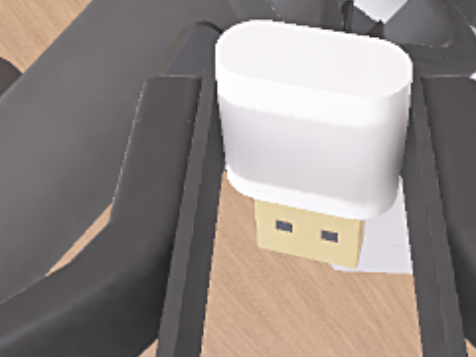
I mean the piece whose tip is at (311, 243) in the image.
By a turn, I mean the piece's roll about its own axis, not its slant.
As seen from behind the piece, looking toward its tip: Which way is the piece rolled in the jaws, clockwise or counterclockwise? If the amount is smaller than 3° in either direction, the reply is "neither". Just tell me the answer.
clockwise
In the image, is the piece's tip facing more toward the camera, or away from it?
away
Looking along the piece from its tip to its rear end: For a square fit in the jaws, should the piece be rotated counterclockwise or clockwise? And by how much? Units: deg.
14.2° clockwise
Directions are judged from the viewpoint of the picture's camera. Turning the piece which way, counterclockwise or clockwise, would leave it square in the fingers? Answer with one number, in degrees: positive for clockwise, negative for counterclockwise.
-14.2
